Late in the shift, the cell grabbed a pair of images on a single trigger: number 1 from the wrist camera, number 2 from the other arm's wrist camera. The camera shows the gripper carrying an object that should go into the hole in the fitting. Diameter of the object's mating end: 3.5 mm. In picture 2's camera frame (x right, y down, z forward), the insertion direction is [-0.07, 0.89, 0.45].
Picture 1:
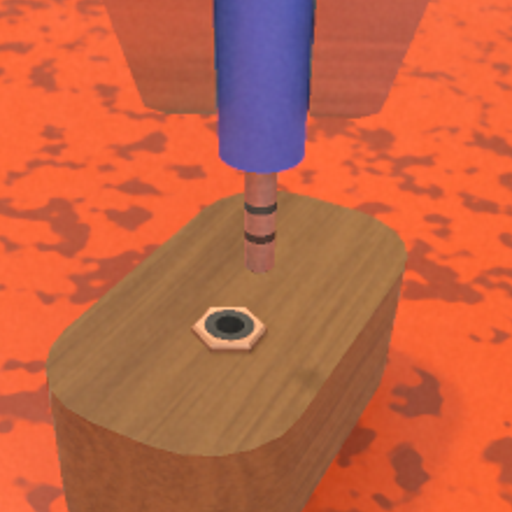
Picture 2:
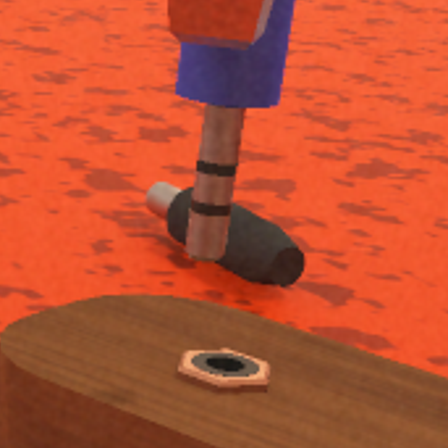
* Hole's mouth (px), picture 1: (229, 324)
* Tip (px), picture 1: (259, 267)
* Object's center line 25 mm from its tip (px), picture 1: (263, 42)
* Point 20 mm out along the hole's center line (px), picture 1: (235, 178)
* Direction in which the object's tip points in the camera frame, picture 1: [-0.02, 0.72, 0.69]
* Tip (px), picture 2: (203, 258)
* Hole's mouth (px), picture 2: (225, 364)
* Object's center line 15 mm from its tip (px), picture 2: (228, 85)
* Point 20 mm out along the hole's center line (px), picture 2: (257, 149)
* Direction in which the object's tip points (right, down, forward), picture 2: [-0.08, 0.91, 0.41]
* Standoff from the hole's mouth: 11 mm
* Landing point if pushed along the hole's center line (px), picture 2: (187, 370)
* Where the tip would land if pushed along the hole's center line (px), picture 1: (254, 340)
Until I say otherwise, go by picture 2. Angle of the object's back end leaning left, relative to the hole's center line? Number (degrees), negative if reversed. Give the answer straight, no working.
0
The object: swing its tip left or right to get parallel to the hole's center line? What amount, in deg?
0°
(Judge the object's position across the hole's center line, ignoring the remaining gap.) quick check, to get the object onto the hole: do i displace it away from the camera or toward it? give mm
away from the camera, 3 mm
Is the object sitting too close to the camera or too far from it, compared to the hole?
Too close
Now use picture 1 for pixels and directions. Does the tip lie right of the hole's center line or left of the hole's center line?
Right
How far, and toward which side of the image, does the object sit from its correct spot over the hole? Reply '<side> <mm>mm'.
right 3mm
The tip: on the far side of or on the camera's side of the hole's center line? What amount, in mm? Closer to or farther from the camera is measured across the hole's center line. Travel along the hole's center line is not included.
Camera's side, 3 mm
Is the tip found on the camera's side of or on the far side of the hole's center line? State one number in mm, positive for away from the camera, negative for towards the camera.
-3
